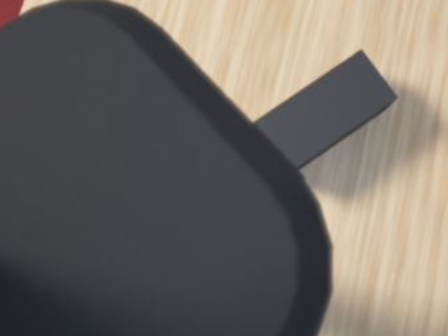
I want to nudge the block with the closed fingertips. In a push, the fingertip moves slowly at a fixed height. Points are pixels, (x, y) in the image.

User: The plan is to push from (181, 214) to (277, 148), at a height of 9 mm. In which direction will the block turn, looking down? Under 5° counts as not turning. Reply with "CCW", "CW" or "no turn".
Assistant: no turn
